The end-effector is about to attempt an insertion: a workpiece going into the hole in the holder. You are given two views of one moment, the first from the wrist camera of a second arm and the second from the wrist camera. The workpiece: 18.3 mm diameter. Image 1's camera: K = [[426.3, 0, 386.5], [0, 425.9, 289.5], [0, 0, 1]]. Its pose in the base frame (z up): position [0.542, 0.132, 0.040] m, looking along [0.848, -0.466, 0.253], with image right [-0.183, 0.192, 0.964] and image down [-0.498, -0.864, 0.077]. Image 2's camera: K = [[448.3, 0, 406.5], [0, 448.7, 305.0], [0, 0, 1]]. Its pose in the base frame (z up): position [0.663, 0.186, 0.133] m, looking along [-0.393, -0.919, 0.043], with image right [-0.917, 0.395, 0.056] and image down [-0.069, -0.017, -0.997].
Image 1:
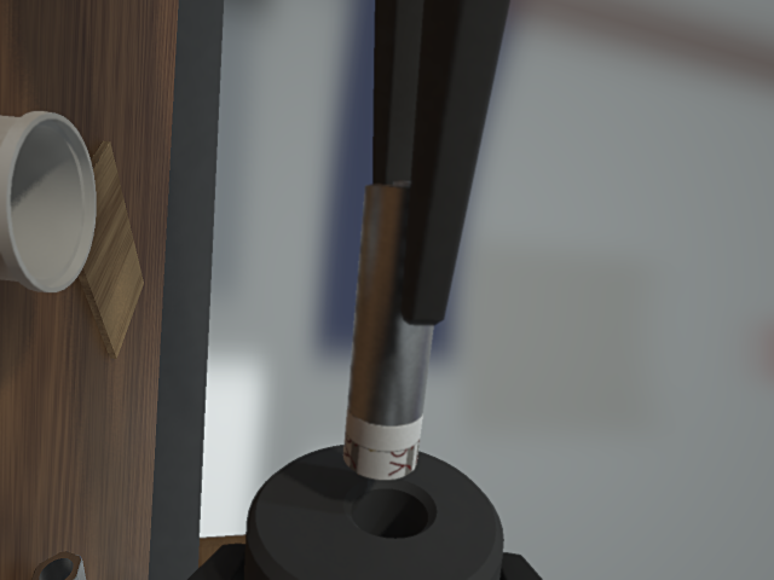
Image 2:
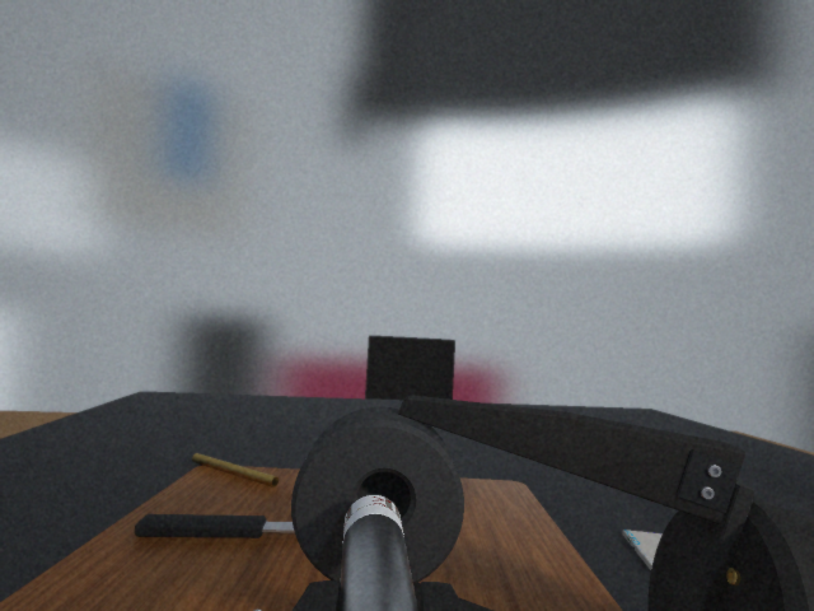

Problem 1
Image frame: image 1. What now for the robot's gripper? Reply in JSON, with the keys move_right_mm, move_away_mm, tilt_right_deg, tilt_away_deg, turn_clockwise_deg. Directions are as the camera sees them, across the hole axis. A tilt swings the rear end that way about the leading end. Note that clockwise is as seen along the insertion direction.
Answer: {"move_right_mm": 3.5, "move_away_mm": -2.4, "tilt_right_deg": -1, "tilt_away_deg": 4, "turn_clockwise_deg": 0}
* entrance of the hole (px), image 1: (390, 504)
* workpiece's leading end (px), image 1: (380, 457)
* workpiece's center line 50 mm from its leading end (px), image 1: (400, 256)
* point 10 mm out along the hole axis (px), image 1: (393, 466)
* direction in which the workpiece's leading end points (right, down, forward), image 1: [-0.09, 0.97, 0.21]
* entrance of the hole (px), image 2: (383, 500)
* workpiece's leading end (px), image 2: (372, 522)
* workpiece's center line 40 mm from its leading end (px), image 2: (377, 603)
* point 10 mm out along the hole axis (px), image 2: (383, 513)
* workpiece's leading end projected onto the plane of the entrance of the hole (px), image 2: (373, 507)
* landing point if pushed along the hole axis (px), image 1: (376, 497)
